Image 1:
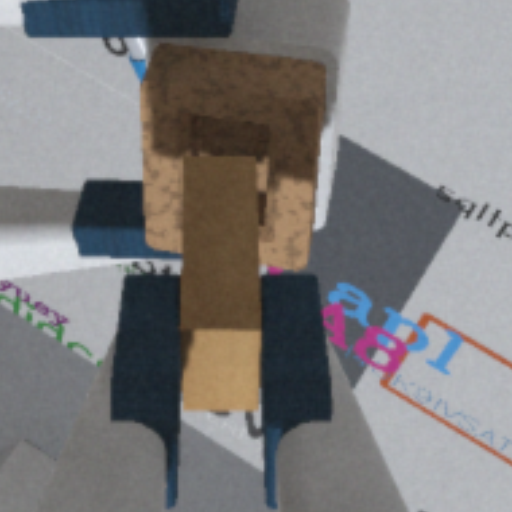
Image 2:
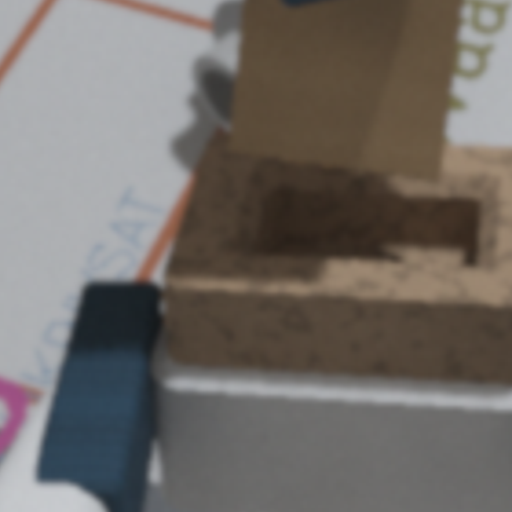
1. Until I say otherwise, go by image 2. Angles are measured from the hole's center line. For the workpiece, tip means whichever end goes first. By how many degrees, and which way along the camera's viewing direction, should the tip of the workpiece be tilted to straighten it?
10.3° away from the camera
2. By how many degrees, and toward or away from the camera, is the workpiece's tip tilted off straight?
10.3 degrees, toward the camera.
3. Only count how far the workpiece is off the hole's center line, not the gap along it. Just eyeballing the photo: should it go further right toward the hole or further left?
It should go further right.
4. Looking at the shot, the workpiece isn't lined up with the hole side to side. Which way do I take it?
Right
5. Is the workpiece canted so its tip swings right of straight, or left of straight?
Left
